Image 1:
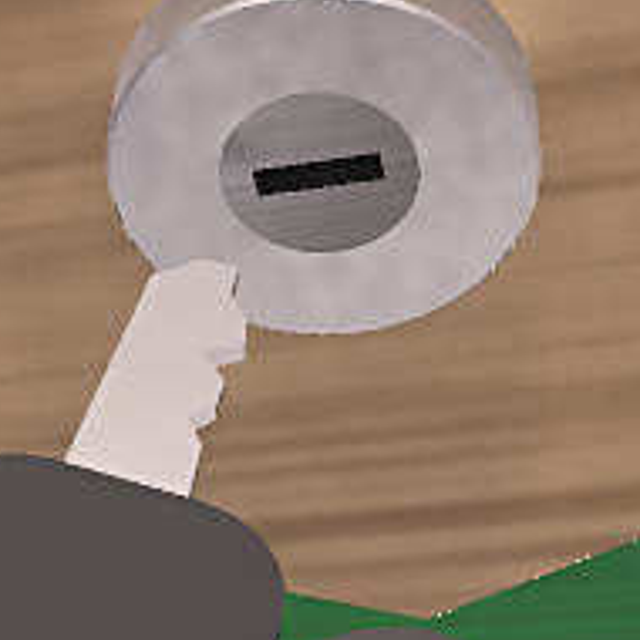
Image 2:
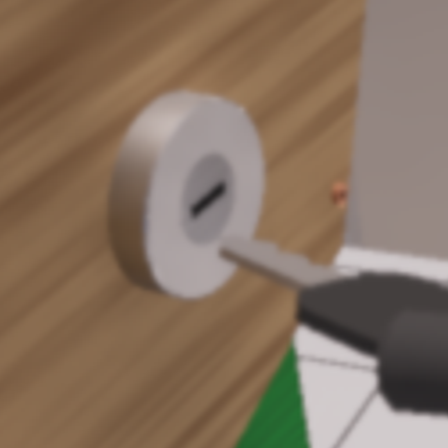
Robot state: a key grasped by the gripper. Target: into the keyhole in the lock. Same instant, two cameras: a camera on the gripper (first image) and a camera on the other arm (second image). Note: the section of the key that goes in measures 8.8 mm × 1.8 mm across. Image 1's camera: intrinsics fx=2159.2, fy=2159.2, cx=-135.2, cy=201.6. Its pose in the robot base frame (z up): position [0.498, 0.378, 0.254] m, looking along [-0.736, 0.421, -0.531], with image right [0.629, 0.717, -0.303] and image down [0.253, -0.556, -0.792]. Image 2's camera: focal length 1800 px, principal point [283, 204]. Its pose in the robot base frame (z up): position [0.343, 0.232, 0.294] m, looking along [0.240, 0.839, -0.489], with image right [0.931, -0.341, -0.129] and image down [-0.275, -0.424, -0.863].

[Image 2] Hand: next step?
Tilt the key's back end 8° toward the top of the picture and 10° further from the camera, pivoting on its tip. Turn it 17° anticlockwise, as seen from its back end. Move the key 5.6 mm toward the top of the picture and 4.9 mm further from the camera. Then push it straight in.
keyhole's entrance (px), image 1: [318, 174]
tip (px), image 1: [220, 272]
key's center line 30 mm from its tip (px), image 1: [90, 573]
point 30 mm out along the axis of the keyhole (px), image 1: [307, 449]
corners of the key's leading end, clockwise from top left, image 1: [204, 258], [239, 267], [237, 285], [202, 276]
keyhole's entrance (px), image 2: [208, 199]
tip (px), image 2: [227, 241]
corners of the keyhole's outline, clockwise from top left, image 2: [189, 207], [224, 178], [226, 192], [192, 221]
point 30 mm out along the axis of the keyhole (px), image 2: [374, 233]
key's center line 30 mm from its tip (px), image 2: [371, 304]
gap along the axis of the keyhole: 8.2 mm
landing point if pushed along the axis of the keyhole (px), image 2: [183, 231]
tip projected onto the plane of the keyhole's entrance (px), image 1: [227, 205]
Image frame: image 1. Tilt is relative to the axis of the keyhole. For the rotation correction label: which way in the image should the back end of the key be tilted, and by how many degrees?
Right, 13°
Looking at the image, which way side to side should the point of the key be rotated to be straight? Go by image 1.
Left
